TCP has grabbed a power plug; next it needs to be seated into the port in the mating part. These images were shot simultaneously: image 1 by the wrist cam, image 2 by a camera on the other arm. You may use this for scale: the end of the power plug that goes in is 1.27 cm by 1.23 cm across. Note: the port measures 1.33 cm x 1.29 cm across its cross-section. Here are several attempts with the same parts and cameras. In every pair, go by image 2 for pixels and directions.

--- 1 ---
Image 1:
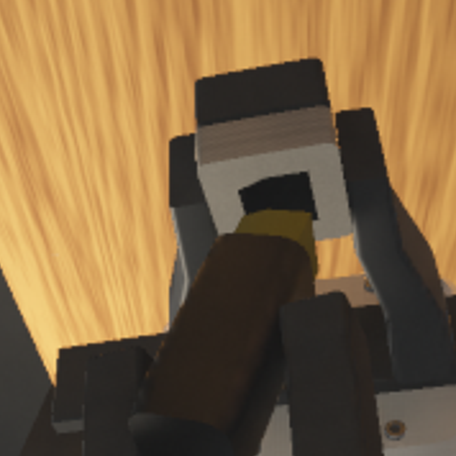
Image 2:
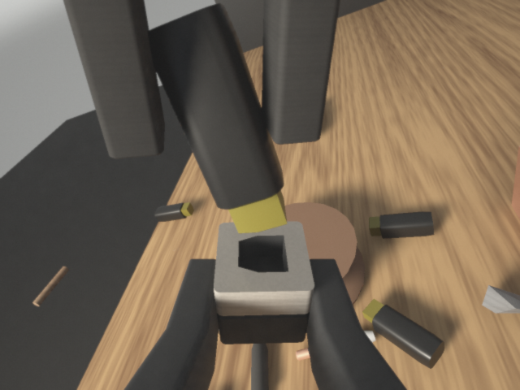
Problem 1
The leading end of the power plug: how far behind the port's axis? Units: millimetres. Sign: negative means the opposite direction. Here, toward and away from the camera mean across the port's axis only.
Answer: 2
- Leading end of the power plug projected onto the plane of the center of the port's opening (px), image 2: (262, 247)
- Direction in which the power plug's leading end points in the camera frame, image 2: [0.32, 0.84, 0.43]

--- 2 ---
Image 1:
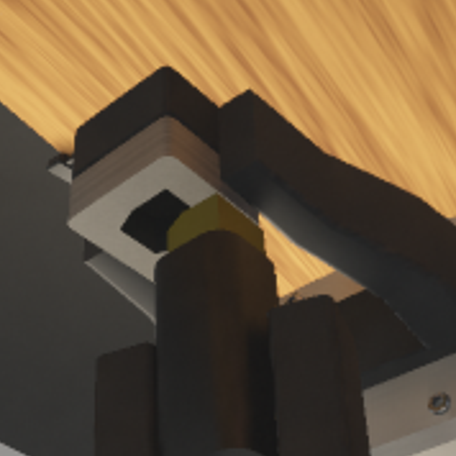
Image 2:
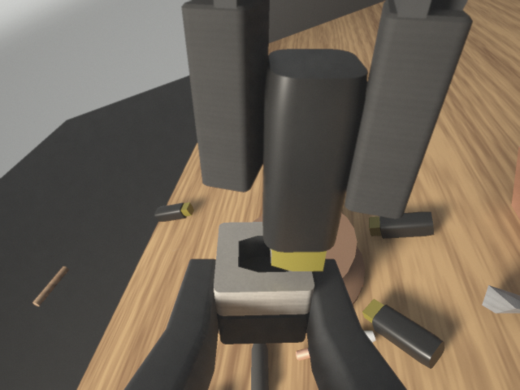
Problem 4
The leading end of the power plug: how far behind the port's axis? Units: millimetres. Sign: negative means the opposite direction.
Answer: -2
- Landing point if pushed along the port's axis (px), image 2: (293, 260)
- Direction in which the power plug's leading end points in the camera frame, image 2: [0.00, 0.78, 0.63]

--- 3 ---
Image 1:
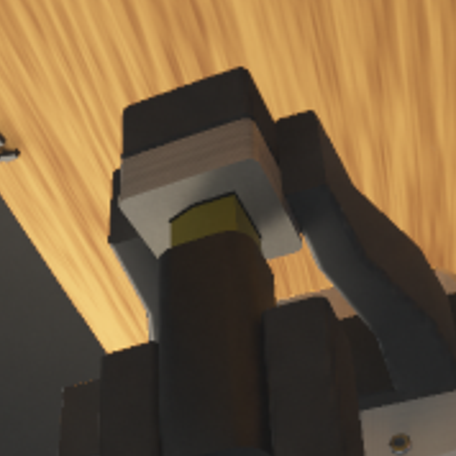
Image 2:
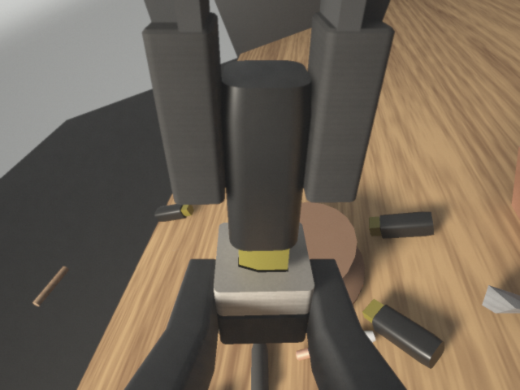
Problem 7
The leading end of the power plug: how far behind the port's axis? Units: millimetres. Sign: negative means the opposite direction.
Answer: 0
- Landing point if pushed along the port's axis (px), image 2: (262, 253)
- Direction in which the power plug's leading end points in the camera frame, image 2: [0.00, 0.79, 0.62]

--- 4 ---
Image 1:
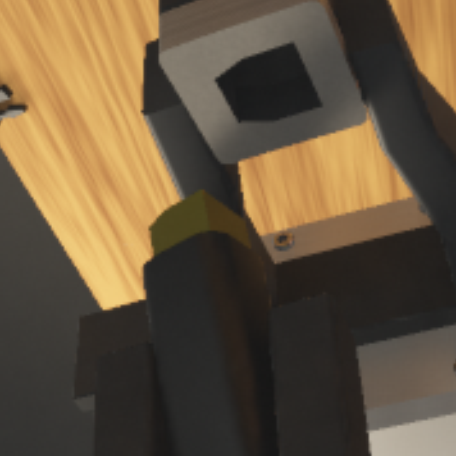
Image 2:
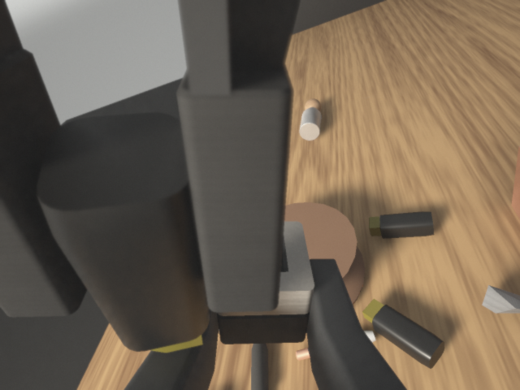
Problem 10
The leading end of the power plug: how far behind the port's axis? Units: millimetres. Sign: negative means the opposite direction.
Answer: -18
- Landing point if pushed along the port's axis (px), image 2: (171, 325)
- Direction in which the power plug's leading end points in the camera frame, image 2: [-0.07, 0.67, 0.74]

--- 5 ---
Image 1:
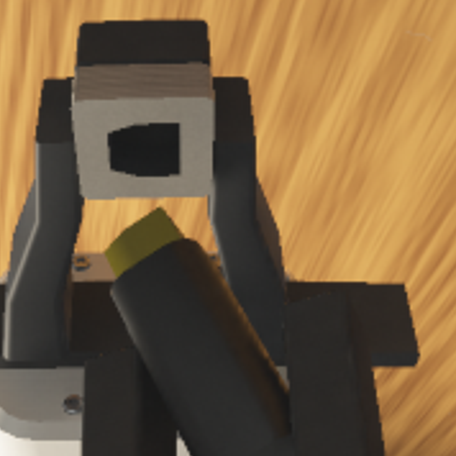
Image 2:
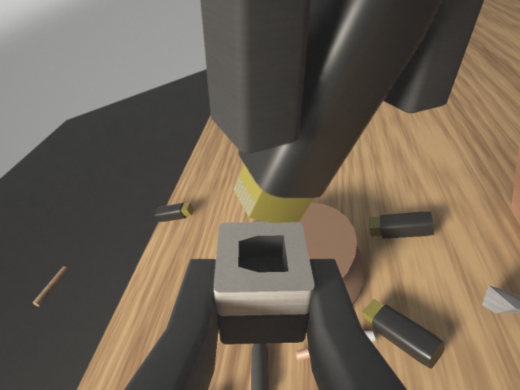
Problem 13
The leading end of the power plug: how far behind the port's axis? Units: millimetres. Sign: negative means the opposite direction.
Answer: -3
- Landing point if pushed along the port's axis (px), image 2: (262, 262)
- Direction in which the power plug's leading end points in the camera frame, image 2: [-0.37, 0.74, 0.56]
